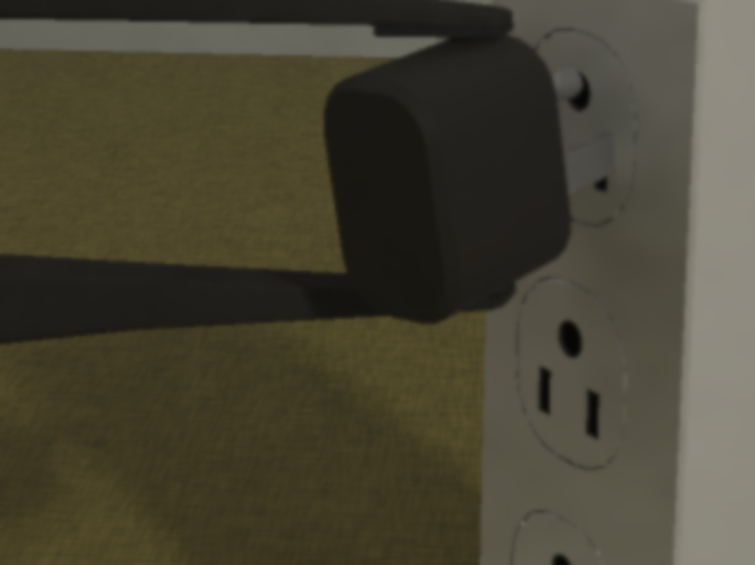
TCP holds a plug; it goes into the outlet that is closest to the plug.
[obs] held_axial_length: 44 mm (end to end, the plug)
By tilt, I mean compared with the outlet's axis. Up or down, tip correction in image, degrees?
Down 11°
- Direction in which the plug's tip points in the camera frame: [0.66, -0.28, 0.70]
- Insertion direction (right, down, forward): [0.82, -0.11, 0.56]
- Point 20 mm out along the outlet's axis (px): (475, 142)
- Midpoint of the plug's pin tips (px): (575, 116)

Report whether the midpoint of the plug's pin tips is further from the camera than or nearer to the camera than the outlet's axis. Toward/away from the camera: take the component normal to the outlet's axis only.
Nearer

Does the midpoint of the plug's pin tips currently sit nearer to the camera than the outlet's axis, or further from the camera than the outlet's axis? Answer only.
Nearer

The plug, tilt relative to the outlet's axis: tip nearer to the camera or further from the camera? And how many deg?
Further, 11°
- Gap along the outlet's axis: 2.8 mm
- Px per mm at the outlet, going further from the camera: 3.9

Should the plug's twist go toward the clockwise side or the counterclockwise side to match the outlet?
clockwise

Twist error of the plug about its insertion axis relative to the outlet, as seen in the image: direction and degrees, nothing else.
counterclockwise 3°
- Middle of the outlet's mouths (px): (576, 127)
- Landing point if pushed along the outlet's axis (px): (589, 114)
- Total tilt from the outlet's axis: 15°
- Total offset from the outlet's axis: 4.2 mm
